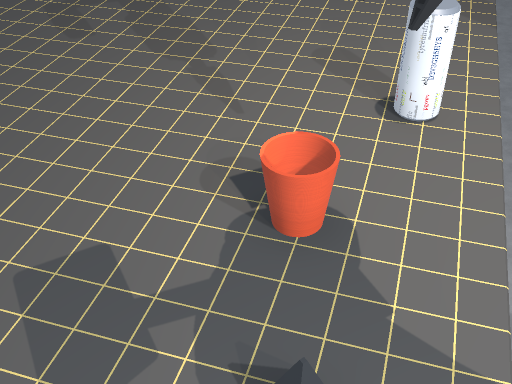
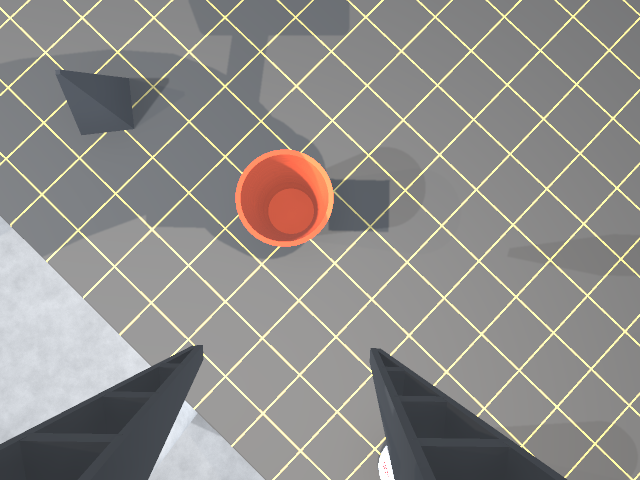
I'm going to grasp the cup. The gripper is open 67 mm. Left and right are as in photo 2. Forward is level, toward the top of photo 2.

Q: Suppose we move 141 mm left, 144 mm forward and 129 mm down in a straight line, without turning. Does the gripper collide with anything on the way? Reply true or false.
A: false
